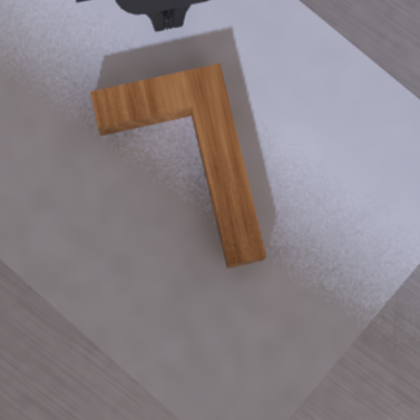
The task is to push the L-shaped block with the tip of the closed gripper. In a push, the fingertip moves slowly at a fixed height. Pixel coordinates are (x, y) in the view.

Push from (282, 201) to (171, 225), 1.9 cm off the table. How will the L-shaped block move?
It slides, and turns clockwise by about 40° (seen from above).
